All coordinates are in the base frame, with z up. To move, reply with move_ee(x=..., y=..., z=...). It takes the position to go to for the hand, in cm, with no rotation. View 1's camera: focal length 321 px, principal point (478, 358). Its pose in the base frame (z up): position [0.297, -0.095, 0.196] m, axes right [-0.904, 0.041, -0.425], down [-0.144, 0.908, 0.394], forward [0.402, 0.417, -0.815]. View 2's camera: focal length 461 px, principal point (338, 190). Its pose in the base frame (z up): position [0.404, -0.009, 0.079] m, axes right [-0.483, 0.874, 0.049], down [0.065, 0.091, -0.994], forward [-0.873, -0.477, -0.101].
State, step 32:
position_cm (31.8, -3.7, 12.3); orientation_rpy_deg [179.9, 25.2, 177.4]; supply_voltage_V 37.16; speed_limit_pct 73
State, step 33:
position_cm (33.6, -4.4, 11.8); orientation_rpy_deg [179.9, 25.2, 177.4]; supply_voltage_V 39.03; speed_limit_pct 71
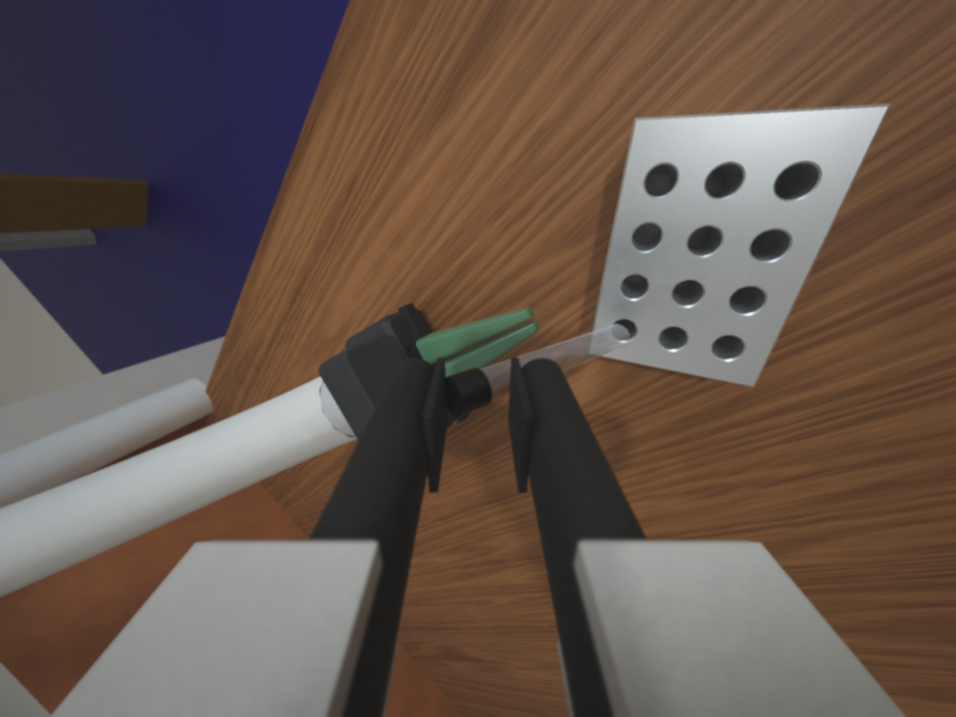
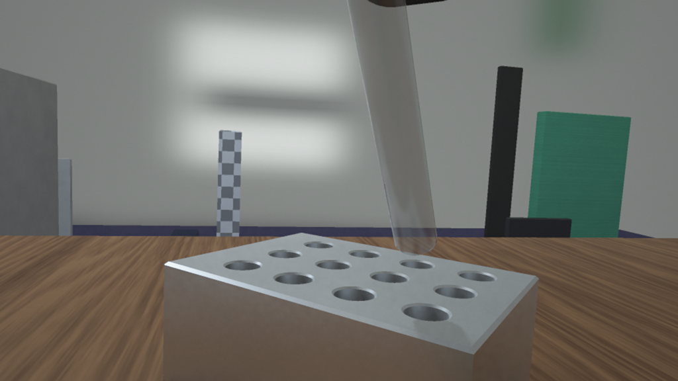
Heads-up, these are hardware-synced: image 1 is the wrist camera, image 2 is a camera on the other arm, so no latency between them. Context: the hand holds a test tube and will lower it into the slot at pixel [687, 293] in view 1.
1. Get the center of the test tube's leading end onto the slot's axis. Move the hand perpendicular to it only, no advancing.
move_ee(x=31.3, y=-6.0, z=11.8)

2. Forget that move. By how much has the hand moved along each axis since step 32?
(1.8, -0.7, -0.5)
